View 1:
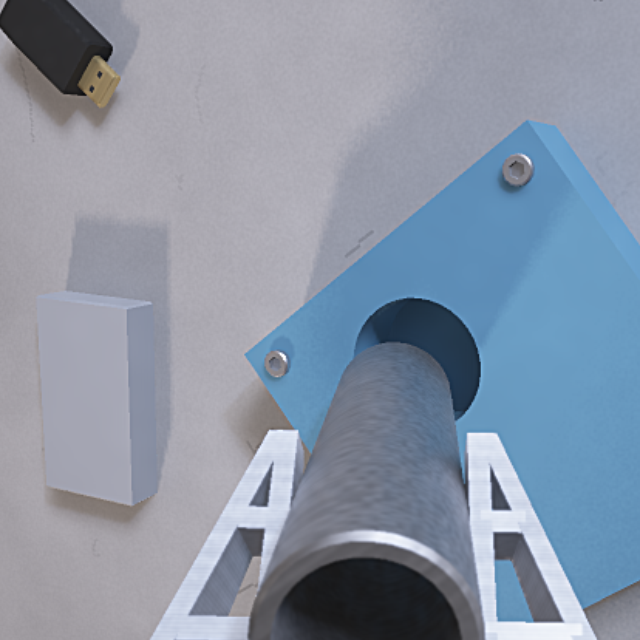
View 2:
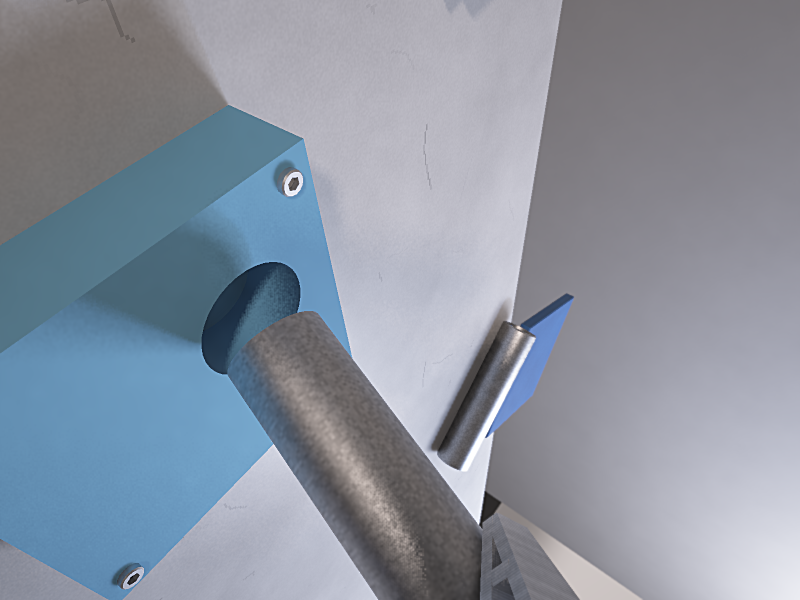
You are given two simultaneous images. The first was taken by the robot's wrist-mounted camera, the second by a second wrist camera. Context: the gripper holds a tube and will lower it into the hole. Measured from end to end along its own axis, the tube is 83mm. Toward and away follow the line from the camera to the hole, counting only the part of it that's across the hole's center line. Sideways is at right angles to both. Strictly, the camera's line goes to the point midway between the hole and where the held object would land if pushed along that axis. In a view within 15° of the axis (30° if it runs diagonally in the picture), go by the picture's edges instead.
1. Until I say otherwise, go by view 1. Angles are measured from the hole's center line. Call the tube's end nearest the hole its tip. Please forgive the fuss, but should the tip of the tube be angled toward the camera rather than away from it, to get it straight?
Yes
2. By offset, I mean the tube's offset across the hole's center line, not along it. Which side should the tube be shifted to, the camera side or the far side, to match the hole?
The camera side, 2 mm.
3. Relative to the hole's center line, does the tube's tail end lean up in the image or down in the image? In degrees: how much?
Down, 11°
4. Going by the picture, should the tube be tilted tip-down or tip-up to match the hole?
tip-down
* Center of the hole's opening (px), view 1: x=415, y=366
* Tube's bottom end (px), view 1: x=393, y=398
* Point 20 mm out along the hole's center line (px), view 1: x=368, y=390
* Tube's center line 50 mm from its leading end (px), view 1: x=382, y=502
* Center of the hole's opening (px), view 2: x=254, y=319
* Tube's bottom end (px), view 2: x=275, y=346
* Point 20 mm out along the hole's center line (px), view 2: x=330, y=371
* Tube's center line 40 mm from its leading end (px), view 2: x=412, y=537
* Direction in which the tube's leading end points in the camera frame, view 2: [-0.61, -0.74, 0.29]
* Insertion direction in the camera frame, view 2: [-0.78, -0.44, 0.44]
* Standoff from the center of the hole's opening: 10 mm
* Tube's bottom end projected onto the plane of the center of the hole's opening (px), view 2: x=240, y=321
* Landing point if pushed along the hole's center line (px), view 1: x=415, y=386
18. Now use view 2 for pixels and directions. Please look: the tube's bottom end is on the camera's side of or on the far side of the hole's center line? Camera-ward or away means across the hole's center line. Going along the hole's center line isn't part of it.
Camera's side
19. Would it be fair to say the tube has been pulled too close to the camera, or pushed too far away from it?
pulled
